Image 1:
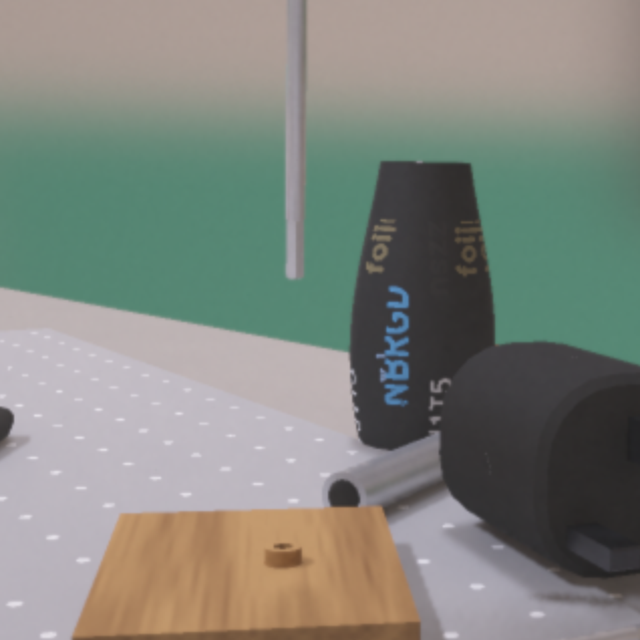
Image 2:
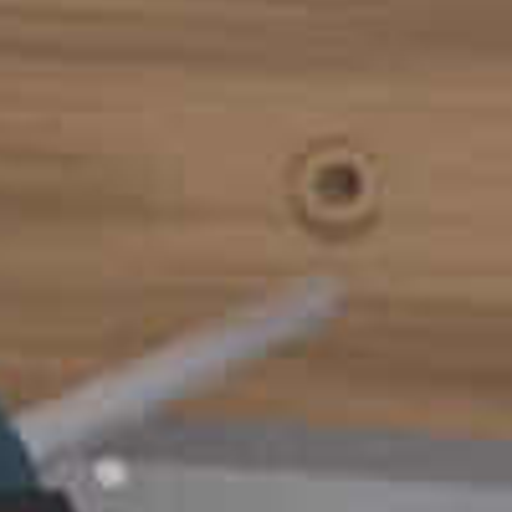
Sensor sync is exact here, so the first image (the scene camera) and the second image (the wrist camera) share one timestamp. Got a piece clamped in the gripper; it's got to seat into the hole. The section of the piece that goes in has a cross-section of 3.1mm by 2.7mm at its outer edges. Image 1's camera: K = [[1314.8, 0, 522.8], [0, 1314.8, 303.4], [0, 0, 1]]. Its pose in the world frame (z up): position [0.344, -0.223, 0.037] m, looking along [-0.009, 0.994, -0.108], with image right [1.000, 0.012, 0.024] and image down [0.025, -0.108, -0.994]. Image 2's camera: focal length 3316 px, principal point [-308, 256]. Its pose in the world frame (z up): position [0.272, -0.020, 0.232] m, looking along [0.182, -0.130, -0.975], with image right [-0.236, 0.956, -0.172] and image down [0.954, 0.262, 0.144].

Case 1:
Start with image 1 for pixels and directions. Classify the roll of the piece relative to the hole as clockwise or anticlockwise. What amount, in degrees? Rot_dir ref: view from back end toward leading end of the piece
Hard to tell from this view: probably between 13 degrees clockwise and 17 degrees anticlockwise. A closer look or another angle would help.

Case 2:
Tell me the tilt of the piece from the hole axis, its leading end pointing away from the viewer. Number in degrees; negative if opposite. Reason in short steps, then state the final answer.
If it were straight, the piece would be seen about 85° from end-on
It's seen about 70° from end-on
Its back end leans 85 - 70 = 15° toward the viewer, so its leading end points away from the viewer
Answer: 15

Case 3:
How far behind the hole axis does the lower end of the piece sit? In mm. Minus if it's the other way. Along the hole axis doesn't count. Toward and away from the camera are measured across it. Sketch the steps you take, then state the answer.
Leading end at [294, 276], hole at [283, 546]
Gap along the axis ≈ 46.0 mm
Pushed straight in, it lands at [293, 548]
Its miss has a component of 3.0 px toward the viewer
Scale that way ≈ 1.73 px/mm
Offset = 3.0 / 1.73 = 1.7 mm
Answer: -1.7
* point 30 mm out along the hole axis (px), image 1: [284, 370]
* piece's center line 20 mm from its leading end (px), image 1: [295, 158]
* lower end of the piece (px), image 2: [321, 294]
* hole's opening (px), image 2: [338, 184]
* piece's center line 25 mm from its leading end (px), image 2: [211, 351]
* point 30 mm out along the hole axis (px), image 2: [345, 237]
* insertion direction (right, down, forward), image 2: [0.17, -0.14, 0.97]
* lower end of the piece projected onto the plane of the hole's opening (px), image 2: [313, 203]

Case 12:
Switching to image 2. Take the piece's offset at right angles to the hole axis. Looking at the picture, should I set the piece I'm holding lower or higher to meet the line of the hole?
higher

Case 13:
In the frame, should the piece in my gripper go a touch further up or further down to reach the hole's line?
up
